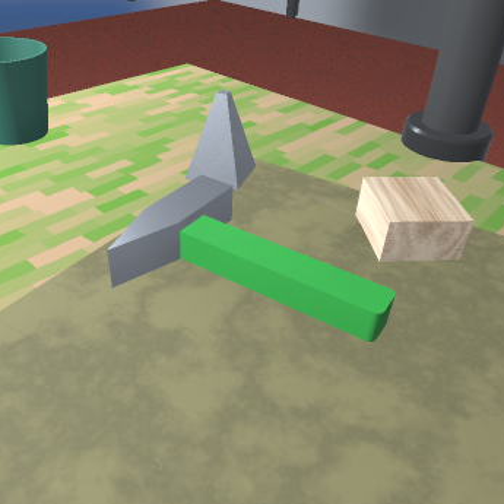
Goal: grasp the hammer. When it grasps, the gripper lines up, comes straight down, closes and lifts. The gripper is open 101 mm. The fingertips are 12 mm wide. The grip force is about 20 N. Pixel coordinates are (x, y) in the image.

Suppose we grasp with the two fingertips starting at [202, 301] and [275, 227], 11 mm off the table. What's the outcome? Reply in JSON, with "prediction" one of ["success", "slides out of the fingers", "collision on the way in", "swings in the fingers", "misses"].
{"prediction": "swings in the fingers"}
